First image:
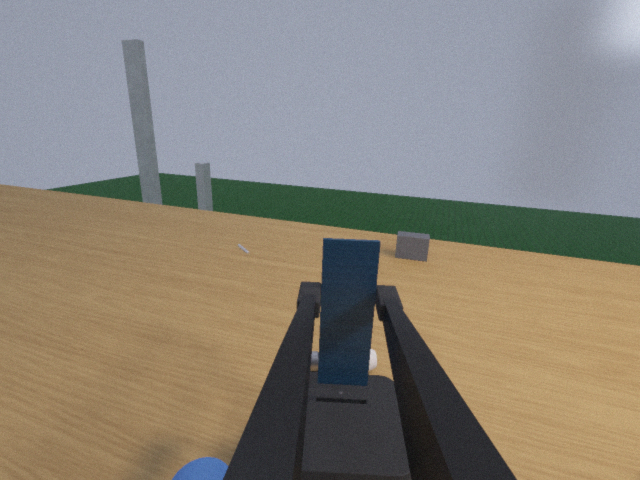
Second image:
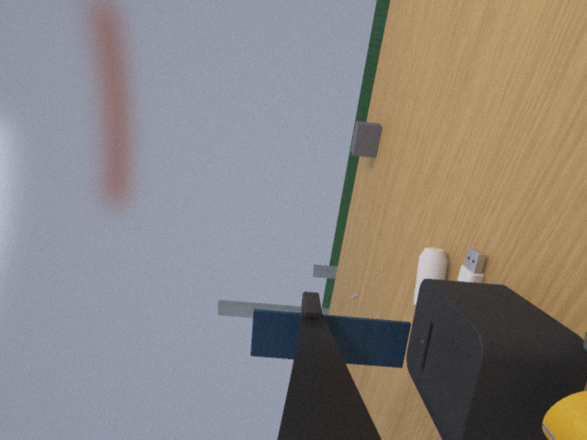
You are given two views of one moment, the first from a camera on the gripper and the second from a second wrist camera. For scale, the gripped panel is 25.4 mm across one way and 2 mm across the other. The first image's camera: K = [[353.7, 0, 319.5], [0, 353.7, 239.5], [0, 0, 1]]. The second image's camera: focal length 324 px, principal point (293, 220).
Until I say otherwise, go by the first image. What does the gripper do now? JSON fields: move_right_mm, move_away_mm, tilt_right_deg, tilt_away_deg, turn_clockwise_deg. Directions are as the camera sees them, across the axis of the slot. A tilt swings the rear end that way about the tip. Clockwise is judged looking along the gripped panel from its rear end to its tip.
{"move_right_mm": -0.1, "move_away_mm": 0.1, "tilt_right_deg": 0, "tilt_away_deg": 0, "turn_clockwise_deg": 0}
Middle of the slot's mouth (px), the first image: (341, 399)
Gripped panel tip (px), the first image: (342, 383)
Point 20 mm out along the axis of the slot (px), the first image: (343, 368)
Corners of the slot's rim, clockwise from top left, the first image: (316, 396), (366, 399), (366, 403), (315, 400)
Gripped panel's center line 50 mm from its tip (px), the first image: (348, 296)
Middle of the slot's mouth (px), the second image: (426, 346)
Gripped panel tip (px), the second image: (406, 345)
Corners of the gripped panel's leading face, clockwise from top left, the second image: (409, 321), (411, 323), (402, 368), (401, 365)
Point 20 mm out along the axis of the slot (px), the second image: (387, 343)
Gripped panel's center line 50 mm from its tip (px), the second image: (308, 337)
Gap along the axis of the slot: 11 mm
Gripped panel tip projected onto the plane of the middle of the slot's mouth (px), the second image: (426, 346)
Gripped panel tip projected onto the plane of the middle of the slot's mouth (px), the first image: (341, 400)
